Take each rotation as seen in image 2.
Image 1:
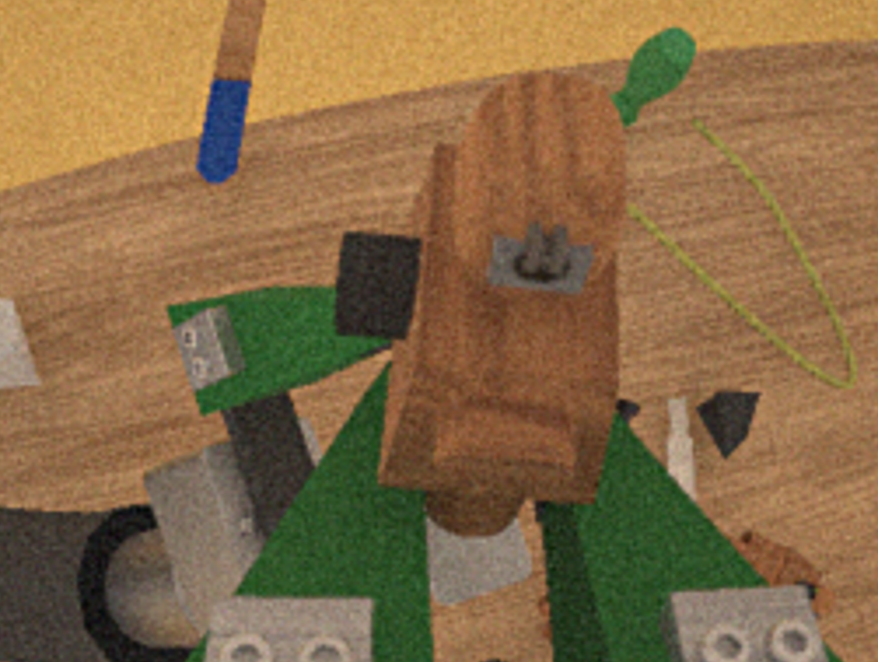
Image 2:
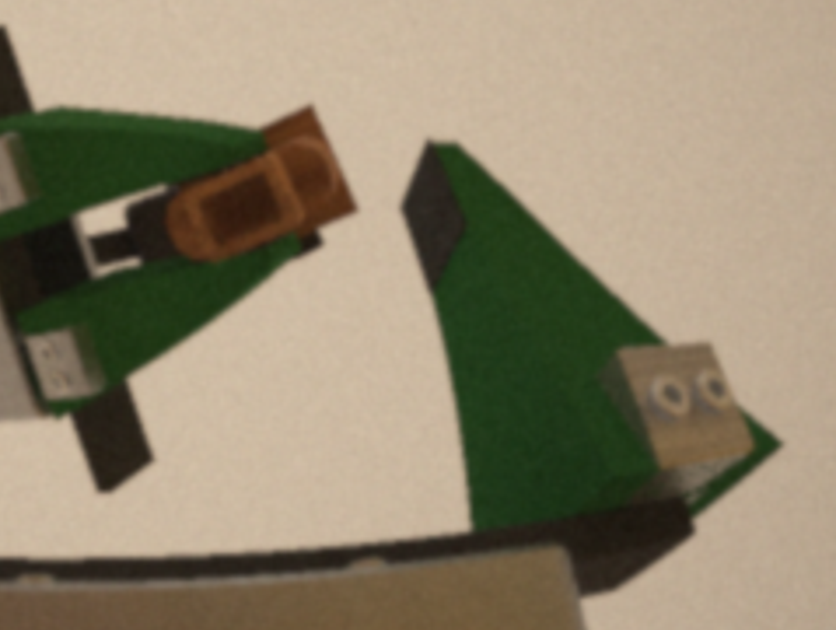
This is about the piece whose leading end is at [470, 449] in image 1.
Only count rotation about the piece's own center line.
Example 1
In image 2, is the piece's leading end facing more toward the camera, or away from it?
toward
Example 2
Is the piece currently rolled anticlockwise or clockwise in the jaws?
anticlockwise
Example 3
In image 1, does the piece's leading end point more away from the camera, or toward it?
away
